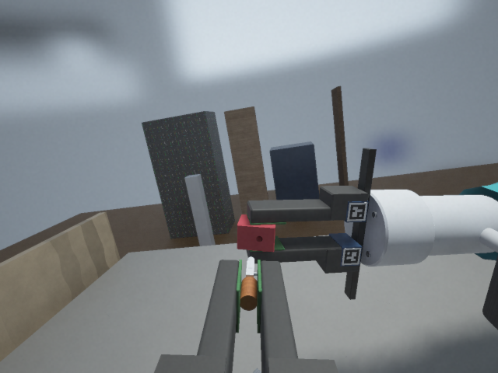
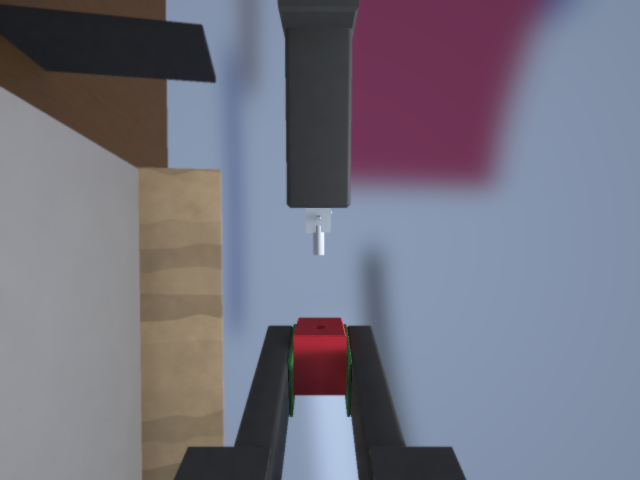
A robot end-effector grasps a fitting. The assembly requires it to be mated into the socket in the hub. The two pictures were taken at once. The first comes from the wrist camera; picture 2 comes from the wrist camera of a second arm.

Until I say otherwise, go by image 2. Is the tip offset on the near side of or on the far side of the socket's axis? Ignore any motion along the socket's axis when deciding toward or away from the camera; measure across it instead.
far side
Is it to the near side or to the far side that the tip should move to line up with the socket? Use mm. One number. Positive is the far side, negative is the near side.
-2.8
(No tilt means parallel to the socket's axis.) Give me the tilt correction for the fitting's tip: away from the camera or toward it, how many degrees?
Toward the camera, 5°
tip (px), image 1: (250, 259)
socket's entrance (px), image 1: (259, 239)
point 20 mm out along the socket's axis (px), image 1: (256, 251)
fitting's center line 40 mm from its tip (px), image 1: (248, 302)
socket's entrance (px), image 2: (319, 327)
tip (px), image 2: (318, 254)
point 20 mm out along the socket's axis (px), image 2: (319, 279)
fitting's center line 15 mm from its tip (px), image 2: (318, 218)
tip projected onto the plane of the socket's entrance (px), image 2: (318, 325)
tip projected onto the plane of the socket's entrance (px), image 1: (255, 239)
